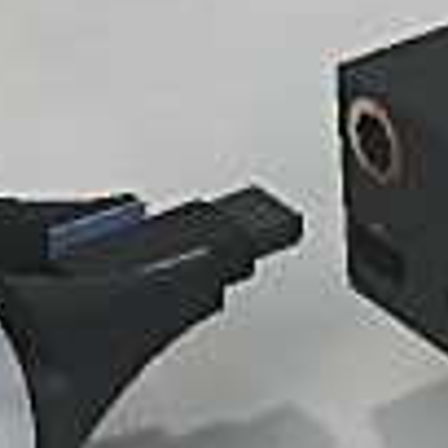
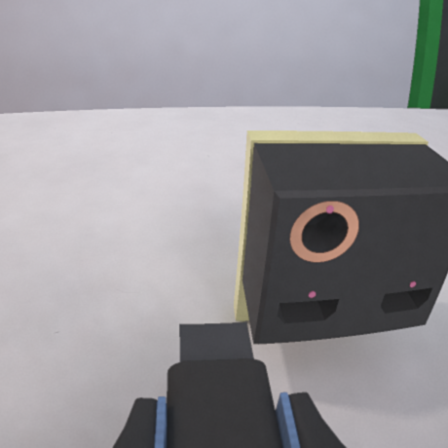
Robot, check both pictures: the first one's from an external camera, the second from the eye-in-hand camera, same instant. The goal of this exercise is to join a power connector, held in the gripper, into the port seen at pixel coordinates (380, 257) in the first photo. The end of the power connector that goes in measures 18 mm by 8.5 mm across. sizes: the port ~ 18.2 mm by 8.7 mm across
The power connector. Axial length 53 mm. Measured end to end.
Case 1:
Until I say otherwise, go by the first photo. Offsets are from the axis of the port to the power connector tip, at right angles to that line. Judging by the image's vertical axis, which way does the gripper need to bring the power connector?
Down
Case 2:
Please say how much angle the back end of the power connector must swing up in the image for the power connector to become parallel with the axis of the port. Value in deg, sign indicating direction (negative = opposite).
-0.1
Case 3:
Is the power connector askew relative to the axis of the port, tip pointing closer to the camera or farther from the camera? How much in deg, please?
farther, 1.4°
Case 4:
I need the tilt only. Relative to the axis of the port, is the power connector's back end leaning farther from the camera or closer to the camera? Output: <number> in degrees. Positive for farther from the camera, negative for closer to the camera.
-1.4
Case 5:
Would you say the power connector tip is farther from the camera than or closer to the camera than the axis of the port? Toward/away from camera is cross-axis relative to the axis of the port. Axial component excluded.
farther
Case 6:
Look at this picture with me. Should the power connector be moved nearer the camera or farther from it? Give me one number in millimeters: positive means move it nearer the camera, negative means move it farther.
+23.2 mm
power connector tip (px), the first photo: (280, 216)
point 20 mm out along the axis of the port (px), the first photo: (302, 289)
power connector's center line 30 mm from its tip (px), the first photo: (164, 260)
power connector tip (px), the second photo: (212, 333)
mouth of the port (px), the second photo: (307, 311)
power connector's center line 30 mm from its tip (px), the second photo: (221, 426)
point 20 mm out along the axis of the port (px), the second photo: (324, 363)
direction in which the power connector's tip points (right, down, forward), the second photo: [-0.02, -0.37, 0.93]
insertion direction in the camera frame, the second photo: [0.00, -0.39, 0.92]
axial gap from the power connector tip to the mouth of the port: 6.8 mm
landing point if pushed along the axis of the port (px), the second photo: (211, 316)
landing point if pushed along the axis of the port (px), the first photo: (306, 206)
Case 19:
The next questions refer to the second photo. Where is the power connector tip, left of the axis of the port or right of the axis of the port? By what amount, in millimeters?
left, 27.4 mm
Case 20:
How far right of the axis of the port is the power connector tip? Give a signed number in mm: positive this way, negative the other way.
-27.4
